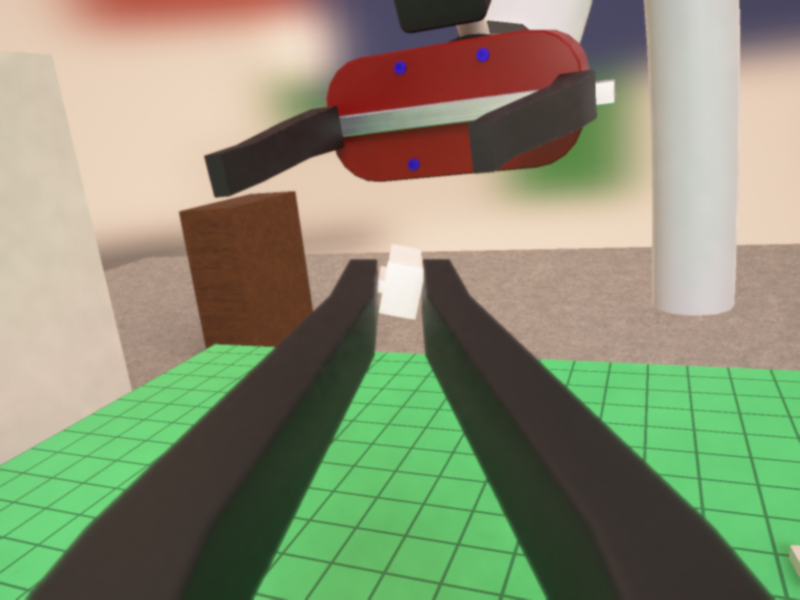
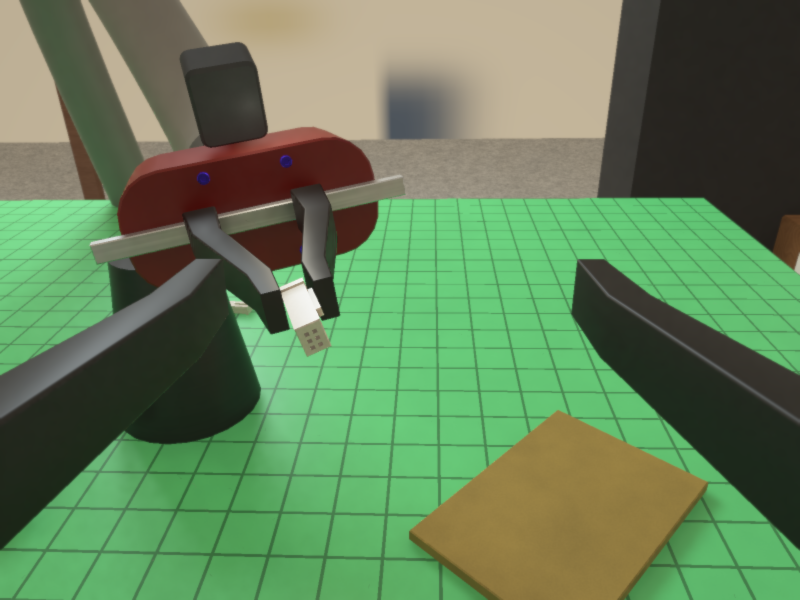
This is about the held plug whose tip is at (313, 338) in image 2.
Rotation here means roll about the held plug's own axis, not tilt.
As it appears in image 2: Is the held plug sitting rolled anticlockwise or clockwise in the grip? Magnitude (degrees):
anticlockwise, 10.4°

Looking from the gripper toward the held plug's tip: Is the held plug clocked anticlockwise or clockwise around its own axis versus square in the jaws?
clockwise

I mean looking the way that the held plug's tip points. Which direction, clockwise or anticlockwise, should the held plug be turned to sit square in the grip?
anticlockwise
